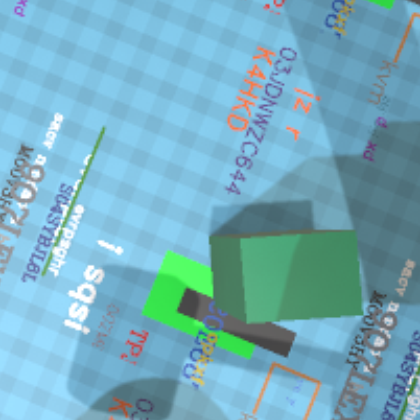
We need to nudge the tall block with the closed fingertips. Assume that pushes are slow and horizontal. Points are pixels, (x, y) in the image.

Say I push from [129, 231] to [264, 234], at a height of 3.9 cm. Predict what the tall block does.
It slides, and turns clockwise by about 20° (seen from above).
